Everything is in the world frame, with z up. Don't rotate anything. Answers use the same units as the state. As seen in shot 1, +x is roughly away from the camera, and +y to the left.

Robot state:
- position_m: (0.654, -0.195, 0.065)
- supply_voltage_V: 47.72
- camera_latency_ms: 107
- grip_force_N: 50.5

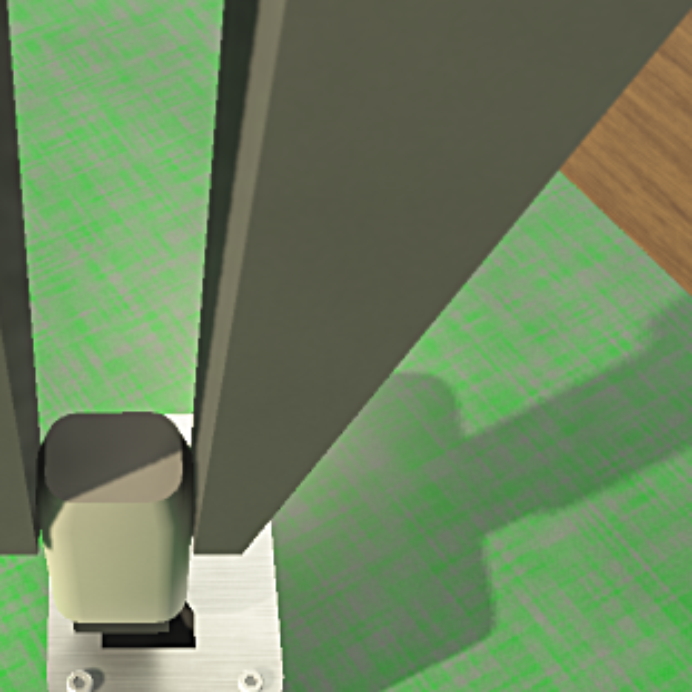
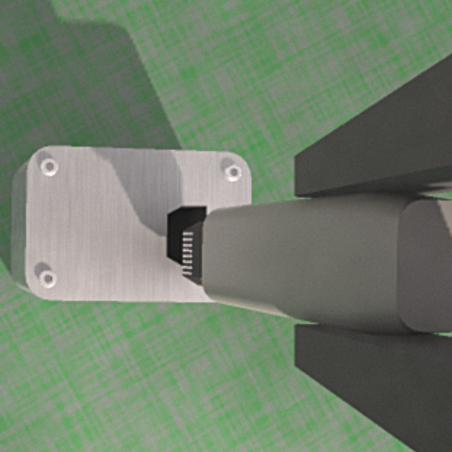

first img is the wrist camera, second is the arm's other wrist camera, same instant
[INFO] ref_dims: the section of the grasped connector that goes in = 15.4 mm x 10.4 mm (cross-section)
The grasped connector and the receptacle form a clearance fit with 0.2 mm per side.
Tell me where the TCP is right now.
(0.654, -0.195, 0.065)

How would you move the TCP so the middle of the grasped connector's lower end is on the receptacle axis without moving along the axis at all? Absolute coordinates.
(0.654, -0.199, 0.065)
